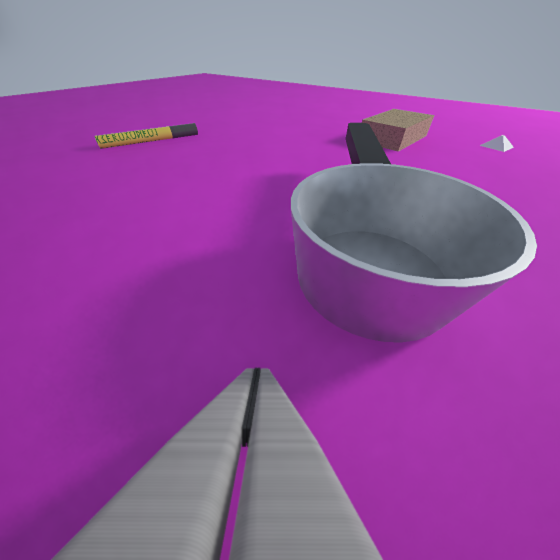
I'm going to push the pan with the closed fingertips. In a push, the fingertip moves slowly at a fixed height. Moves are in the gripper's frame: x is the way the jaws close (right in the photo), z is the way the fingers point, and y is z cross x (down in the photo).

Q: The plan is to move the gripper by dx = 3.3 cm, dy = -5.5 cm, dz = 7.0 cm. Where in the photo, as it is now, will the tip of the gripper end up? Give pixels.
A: (314, 246)

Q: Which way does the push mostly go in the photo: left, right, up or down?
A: up

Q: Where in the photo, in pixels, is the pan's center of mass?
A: (377, 241)

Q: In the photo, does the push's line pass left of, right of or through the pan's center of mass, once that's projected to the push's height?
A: Left of it

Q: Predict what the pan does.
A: It slides, and turns clockwise by about 15° (seen from above).
